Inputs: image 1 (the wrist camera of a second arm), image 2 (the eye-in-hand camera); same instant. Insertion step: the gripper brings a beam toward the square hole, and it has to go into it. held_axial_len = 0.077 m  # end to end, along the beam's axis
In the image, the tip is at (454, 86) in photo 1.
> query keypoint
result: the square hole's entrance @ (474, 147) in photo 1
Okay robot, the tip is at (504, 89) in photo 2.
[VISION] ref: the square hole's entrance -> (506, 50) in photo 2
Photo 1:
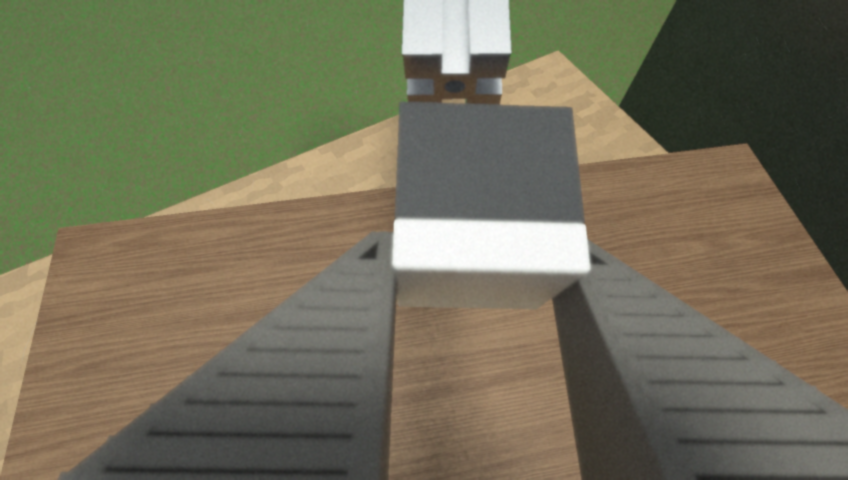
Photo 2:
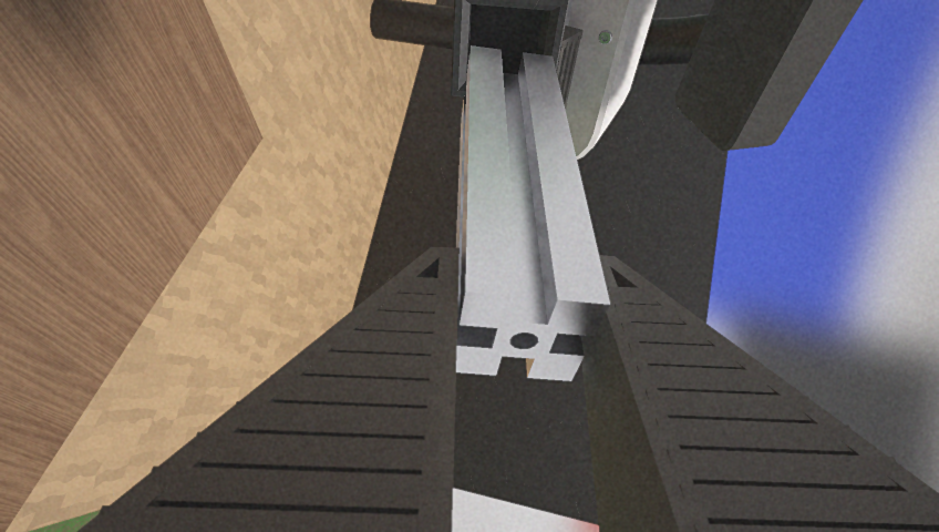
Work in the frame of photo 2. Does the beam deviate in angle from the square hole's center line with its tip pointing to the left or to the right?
Left
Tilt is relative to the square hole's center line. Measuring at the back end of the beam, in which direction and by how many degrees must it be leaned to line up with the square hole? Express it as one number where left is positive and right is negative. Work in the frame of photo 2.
+2.1°
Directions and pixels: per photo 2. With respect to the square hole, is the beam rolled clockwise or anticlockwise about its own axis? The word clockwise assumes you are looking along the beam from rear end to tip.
Clockwise
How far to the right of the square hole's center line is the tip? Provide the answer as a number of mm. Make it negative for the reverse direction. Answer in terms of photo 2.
-0.4
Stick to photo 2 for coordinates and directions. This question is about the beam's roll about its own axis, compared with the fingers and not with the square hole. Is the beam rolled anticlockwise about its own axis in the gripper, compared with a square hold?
No
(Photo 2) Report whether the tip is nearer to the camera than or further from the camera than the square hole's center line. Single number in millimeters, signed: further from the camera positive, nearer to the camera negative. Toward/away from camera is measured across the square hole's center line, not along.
3.8
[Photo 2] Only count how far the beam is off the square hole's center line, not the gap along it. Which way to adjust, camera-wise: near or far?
Near.
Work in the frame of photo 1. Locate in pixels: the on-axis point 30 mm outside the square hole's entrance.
(471, 26)
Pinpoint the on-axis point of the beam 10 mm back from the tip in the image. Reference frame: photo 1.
(454, 46)
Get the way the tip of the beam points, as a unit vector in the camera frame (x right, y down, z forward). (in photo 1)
[-0.02, 0.95, -0.30]
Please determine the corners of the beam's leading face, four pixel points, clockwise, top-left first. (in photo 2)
(470, 45), (552, 56), (534, 129), (461, 120)
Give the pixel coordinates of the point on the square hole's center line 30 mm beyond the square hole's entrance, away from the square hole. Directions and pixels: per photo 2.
(506, 107)
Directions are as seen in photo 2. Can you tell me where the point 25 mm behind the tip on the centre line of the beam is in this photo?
(508, 145)
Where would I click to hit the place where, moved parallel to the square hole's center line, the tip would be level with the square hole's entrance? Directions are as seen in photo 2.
(504, 64)
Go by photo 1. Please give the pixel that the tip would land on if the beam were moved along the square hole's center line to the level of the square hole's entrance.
(455, 147)
